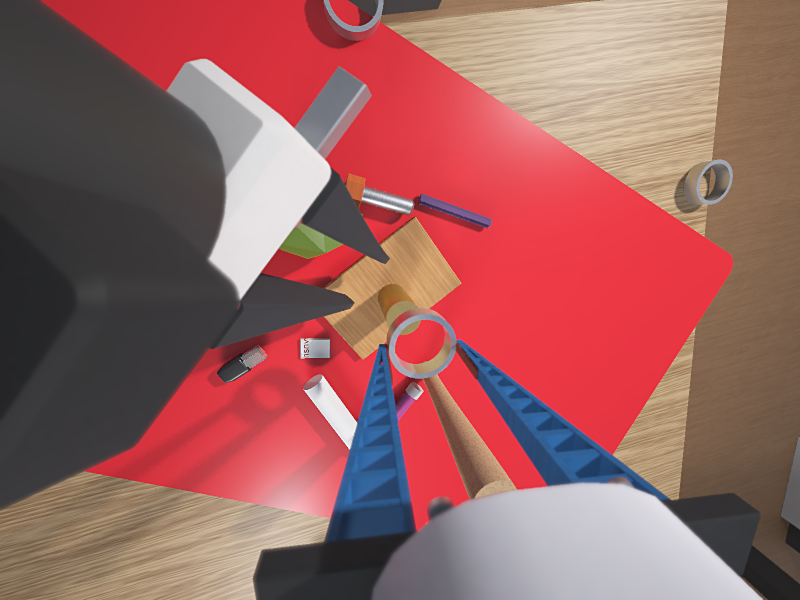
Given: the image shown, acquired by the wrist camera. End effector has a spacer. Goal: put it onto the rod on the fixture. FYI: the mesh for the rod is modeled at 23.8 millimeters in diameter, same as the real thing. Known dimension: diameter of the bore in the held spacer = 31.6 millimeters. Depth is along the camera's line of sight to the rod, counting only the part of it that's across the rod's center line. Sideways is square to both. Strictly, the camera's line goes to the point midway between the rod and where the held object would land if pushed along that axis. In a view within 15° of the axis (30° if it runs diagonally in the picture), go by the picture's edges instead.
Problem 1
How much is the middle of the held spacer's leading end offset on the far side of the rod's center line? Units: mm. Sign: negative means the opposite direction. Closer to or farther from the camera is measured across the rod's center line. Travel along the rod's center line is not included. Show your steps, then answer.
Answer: Leading end at (418, 339), rod at (404, 318)
Gap along the axis ≈ 31.6 mm
Pushed straight on, it lands at (407, 321)
Its miss has a component of 4.8 px to the far side
Scale that way ≈ 1.39 px/mm
Offset = 4.8 / 1.39 = 3.5 mm
=> +3.5
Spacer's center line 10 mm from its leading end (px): (422, 345)
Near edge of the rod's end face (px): (395, 303)
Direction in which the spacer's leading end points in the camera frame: [-0.18, -0.26, 0.95]
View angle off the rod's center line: 21 deg
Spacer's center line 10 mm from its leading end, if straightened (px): (422, 345)
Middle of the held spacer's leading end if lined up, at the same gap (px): (414, 335)
